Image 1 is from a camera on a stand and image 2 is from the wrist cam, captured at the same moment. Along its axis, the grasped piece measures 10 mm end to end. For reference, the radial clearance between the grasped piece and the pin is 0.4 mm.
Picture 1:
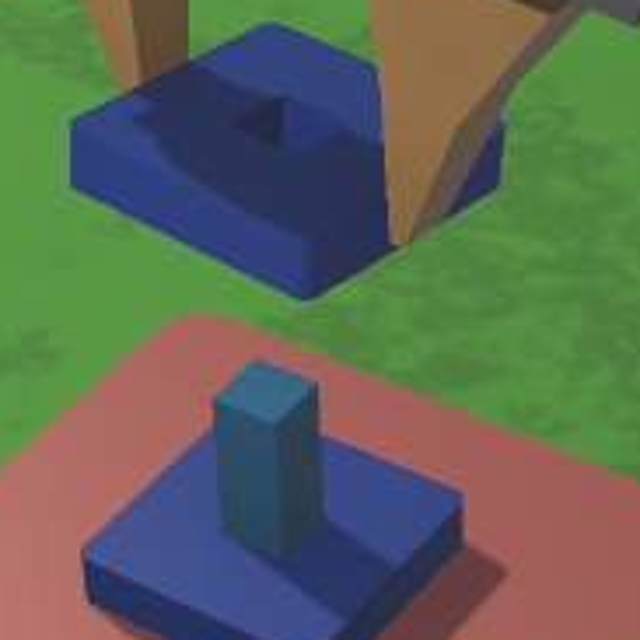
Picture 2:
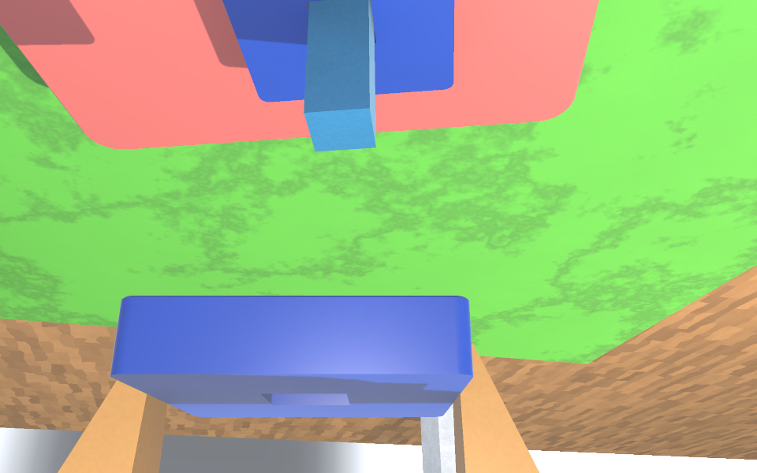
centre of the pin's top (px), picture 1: [265, 390]
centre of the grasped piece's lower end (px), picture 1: [285, 185]
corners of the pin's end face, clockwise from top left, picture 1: [211, 398], [255, 357], [318, 382], [274, 424]
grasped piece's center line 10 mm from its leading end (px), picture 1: [289, 126]
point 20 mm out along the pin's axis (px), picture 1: [259, 289]
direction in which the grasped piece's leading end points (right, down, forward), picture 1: [-0.05, 0.79, 0.61]
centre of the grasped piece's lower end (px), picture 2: [310, 335]
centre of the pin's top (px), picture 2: [341, 130]
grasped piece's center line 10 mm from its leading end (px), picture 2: [307, 397]
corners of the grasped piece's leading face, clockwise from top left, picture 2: [116, 294], [471, 294], [440, 362], [201, 362]
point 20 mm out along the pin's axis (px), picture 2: [339, 222]
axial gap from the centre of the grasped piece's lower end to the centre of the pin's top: 40 mm
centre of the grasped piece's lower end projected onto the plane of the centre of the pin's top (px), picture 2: [317, 137]
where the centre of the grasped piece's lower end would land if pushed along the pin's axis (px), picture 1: [296, 395]

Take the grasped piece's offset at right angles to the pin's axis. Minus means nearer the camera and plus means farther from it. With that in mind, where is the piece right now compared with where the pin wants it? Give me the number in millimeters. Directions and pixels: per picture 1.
-2 mm

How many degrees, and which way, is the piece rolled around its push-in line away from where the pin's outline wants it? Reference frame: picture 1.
5° clockwise.

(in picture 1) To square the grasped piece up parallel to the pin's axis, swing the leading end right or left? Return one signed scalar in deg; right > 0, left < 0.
5

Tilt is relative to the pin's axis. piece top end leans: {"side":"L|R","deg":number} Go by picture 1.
{"side":"R","deg":5}

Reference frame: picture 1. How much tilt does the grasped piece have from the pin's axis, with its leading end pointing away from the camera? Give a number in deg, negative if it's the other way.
-5

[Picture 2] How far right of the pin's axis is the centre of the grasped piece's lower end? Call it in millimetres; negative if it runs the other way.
-5

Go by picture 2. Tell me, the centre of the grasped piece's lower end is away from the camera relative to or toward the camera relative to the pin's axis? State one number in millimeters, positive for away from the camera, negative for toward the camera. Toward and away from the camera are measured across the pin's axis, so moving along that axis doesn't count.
2
